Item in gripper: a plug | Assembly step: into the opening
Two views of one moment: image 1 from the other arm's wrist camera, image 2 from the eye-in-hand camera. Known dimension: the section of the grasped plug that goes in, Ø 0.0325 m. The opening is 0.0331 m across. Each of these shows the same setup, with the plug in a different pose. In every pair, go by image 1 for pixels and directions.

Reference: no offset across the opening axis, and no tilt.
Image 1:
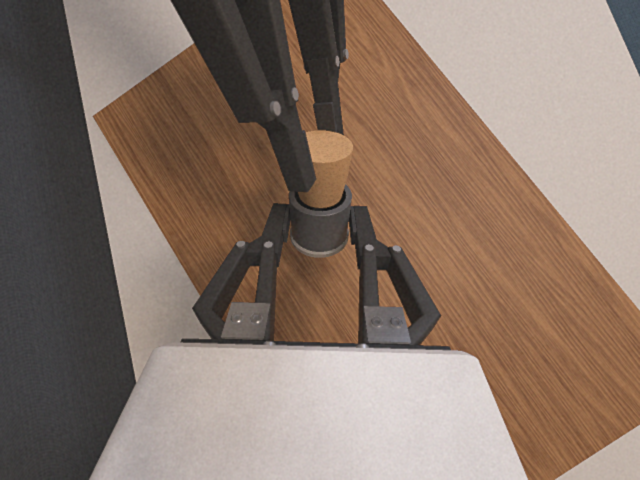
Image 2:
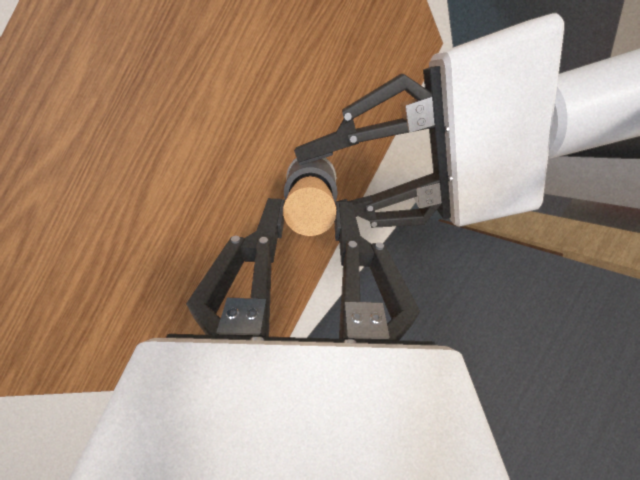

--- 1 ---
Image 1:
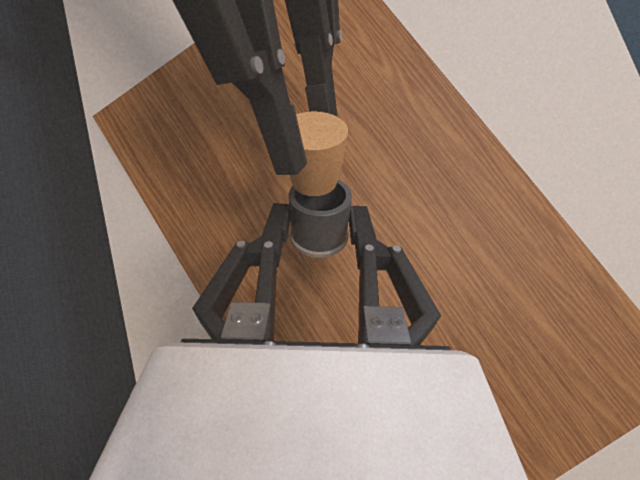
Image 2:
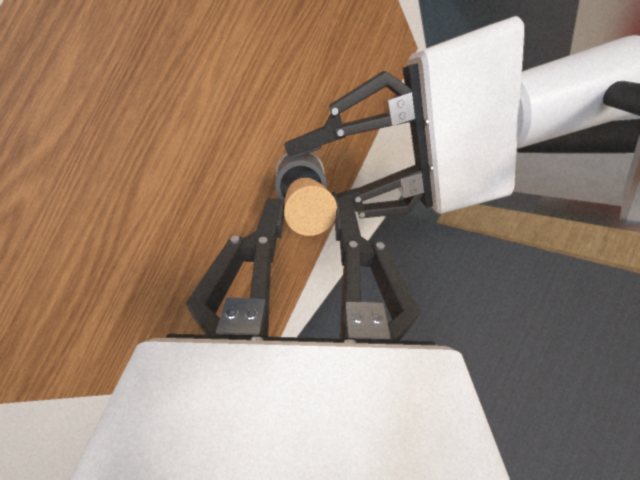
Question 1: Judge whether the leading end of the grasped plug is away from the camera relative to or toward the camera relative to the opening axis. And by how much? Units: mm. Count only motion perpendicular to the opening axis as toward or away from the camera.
Toward, 1.2 mm

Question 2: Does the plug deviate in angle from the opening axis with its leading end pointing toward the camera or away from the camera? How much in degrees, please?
Away, 5°

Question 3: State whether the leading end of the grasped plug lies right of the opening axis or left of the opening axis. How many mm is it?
Left, 3.9 mm

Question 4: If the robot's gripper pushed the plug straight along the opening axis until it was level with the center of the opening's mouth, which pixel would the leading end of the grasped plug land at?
(314, 194)

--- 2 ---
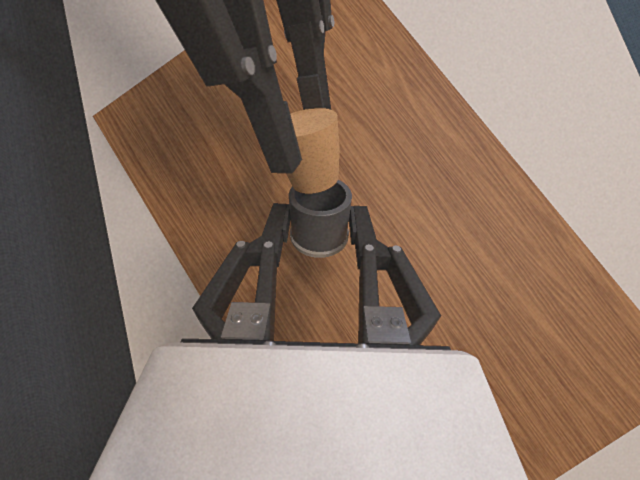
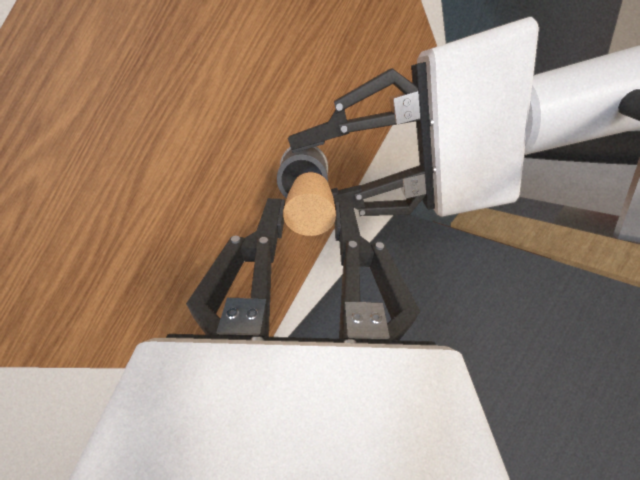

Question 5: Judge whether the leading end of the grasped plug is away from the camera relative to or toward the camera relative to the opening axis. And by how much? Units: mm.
Toward, 6.5 mm

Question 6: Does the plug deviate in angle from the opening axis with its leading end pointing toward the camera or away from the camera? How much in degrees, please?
Toward, 4°

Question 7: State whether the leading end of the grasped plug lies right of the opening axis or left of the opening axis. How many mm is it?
Left, 3.3 mm

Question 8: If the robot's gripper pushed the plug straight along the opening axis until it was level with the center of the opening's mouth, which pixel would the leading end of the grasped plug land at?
(315, 200)

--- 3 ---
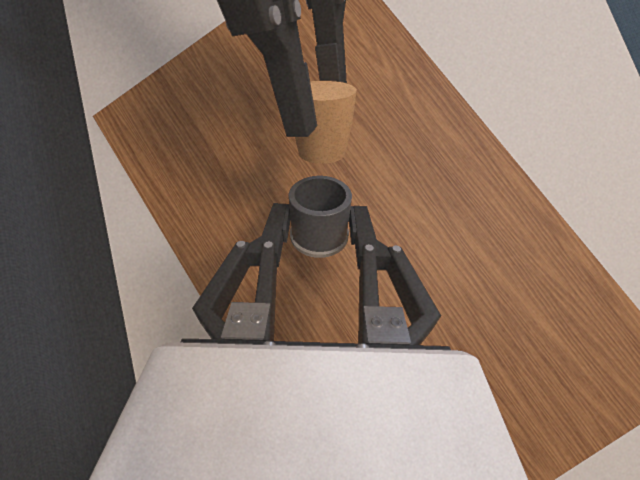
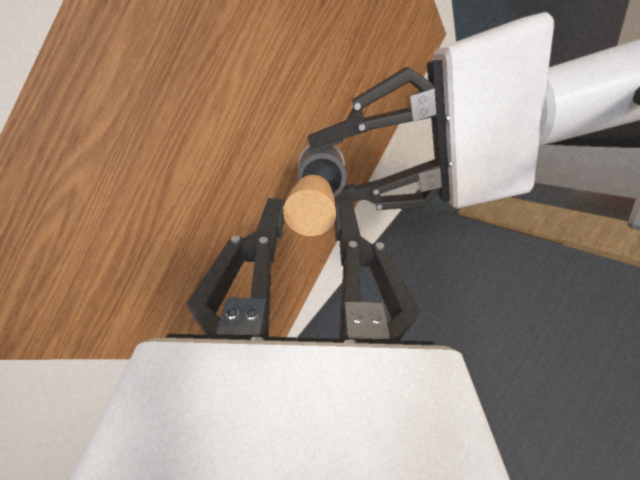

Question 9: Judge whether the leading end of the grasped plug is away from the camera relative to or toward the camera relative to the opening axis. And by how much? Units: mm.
Away, 7.3 mm

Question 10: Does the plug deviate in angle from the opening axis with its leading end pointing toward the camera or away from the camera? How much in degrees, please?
Toward, 4°

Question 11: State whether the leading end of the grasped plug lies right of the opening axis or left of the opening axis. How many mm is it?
Right, 0.4 mm

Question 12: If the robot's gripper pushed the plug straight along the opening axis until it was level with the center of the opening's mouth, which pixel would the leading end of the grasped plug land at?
(321, 186)

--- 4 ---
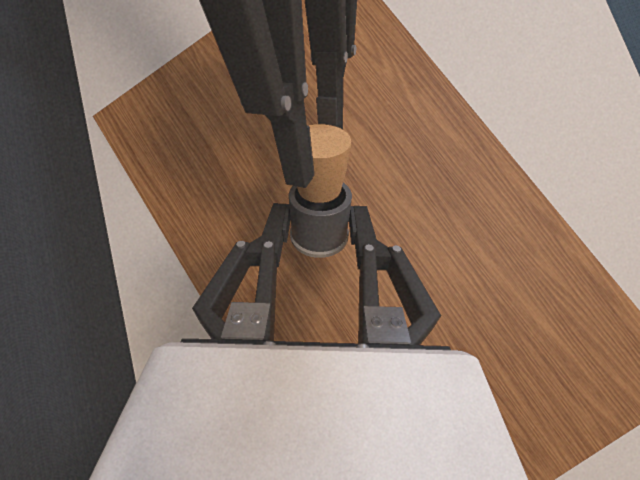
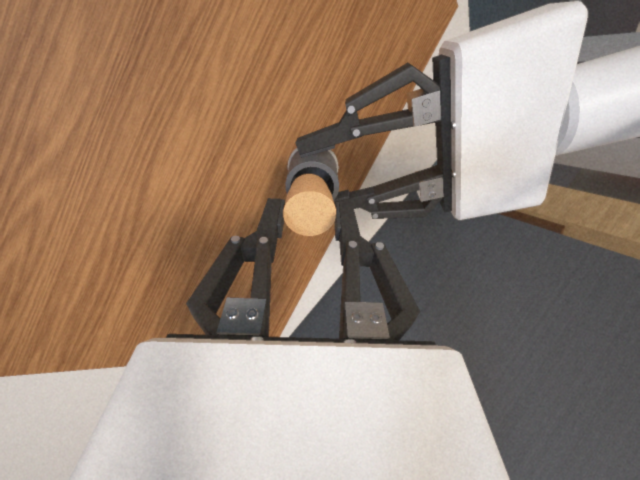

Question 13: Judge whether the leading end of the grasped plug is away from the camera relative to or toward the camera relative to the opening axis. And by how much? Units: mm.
Away, 2.7 mm

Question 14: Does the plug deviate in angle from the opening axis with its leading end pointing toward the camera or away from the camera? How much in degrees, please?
Away, 2°

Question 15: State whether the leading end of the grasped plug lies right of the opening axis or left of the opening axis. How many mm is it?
Left, 0.6 mm

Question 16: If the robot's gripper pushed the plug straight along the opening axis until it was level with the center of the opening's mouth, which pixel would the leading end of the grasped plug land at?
(319, 191)

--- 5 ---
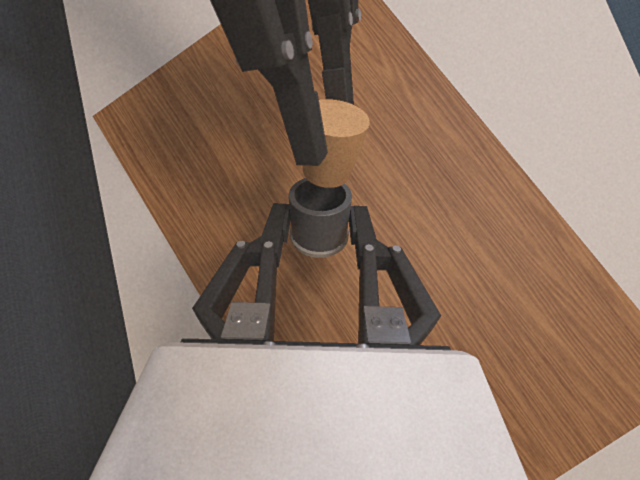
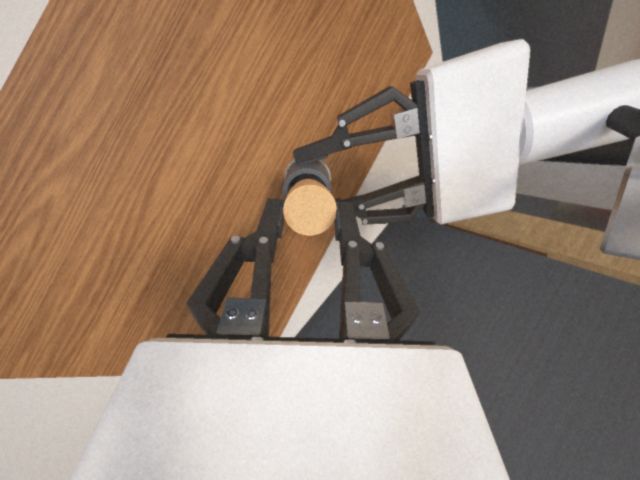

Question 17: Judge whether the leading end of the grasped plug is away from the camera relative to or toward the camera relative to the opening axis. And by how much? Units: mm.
Toward, 1.9 mm

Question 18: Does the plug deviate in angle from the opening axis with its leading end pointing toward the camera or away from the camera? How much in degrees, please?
Away, 4°

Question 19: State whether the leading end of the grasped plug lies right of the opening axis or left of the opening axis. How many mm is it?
Right, 3.3 mm

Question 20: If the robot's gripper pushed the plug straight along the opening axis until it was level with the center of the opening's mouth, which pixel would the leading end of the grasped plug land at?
(325, 195)
